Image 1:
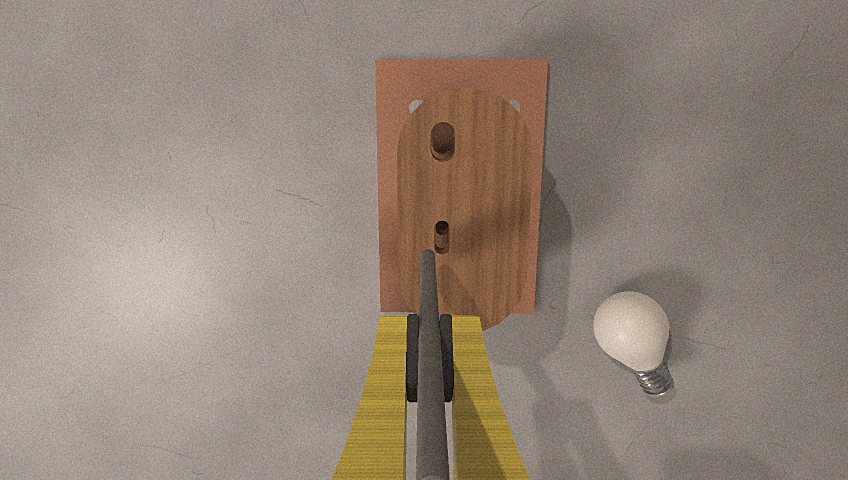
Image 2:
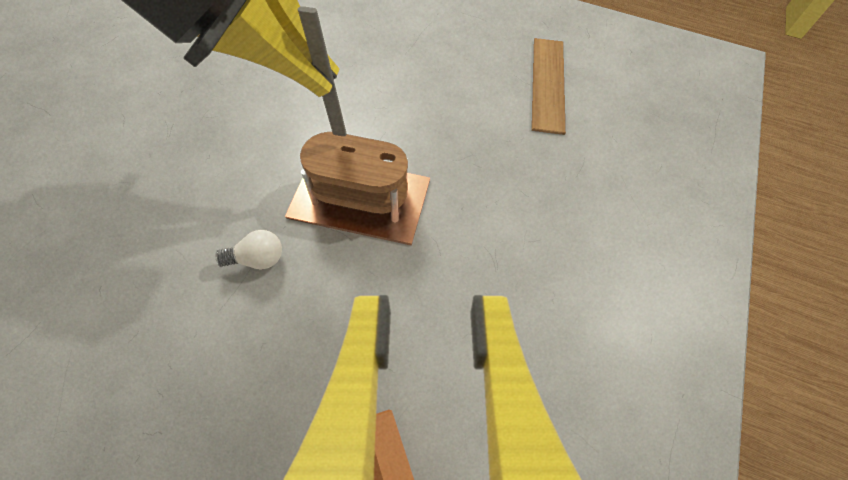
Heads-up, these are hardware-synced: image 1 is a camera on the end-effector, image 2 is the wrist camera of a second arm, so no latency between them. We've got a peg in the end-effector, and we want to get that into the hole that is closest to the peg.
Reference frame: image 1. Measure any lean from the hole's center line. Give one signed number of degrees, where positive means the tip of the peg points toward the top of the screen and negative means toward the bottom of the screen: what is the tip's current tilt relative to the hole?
2
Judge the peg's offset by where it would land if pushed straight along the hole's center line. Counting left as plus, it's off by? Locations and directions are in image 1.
3.9 mm
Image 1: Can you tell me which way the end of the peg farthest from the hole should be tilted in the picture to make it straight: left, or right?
Left
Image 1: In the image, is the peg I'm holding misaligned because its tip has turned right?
No
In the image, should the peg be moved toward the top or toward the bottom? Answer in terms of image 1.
Top
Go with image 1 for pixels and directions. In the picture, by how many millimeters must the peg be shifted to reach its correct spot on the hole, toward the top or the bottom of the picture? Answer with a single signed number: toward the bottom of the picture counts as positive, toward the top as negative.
-5.7 mm
